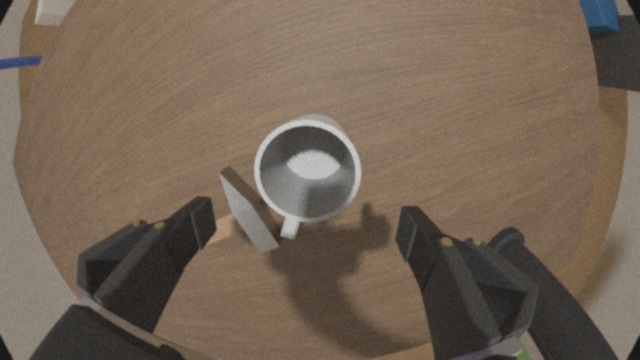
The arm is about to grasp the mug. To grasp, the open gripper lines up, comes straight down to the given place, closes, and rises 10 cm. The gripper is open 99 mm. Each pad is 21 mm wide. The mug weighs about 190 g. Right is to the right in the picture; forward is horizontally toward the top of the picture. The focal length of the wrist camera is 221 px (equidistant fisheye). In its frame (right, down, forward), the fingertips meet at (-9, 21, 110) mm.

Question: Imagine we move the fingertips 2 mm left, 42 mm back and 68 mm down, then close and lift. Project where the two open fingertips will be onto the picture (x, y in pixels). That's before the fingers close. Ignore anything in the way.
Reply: (254, 219) and (366, 224)

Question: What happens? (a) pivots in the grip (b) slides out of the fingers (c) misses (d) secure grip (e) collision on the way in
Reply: d

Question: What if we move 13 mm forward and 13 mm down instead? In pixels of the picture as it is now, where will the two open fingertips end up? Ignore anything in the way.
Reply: (219, 183) and (395, 190)

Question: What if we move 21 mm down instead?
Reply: (229, 198) and (388, 205)

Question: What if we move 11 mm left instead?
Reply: (197, 212) and (377, 223)

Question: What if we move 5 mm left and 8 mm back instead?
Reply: (210, 225) and (387, 235)
